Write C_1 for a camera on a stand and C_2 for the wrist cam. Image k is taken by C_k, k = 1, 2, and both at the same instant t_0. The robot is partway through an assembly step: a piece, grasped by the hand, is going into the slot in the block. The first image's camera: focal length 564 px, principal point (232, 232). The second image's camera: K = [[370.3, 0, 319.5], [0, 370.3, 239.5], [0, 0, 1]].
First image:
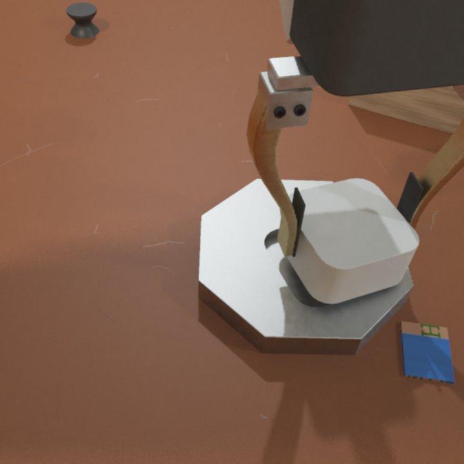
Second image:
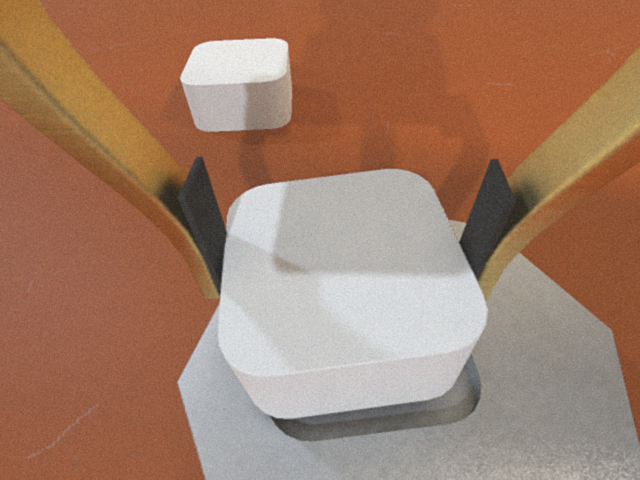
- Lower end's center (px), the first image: (338, 255)
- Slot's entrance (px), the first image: (325, 257)
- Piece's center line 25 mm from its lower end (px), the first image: (350, 223)
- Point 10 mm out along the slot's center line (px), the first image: (329, 245)
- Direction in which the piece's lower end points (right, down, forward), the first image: [-0.09, 0.69, 0.72]
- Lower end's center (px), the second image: (343, 309)
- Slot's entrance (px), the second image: (361, 327)
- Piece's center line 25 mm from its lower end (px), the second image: (340, 256)
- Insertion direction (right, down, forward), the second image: [0.03, 0.66, 0.75]
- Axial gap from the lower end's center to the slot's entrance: 4.0 mm
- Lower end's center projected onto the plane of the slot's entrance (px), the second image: (342, 316)
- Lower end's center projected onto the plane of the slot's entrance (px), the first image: (337, 260)

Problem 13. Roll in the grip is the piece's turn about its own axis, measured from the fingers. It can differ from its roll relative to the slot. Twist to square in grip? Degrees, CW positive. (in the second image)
+9°

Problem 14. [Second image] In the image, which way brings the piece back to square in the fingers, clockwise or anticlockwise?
clockwise

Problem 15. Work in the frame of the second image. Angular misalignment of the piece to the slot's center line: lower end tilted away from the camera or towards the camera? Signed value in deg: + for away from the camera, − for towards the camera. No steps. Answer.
0

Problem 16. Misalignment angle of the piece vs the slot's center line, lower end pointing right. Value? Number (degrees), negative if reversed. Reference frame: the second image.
3

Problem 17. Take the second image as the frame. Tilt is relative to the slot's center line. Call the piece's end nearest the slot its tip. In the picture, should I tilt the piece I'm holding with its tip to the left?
Yes

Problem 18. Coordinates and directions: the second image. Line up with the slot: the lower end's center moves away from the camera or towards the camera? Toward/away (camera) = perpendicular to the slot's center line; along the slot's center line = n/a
Towards

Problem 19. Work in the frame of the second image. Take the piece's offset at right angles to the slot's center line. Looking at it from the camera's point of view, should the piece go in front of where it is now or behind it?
front

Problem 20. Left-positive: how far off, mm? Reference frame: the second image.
5.8 mm

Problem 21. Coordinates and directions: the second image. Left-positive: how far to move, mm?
-5.8 mm

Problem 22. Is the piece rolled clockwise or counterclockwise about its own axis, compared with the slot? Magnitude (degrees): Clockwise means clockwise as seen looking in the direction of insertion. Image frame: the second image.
0 degrees
